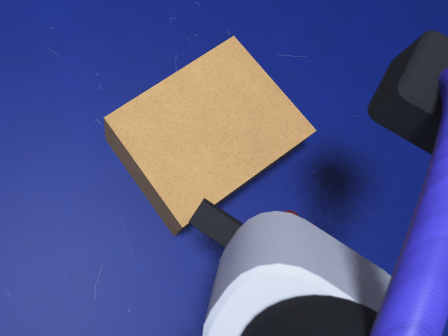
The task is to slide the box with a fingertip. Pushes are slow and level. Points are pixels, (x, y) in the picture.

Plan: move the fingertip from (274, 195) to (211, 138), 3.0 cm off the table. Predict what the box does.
It slides along with almost no turn.
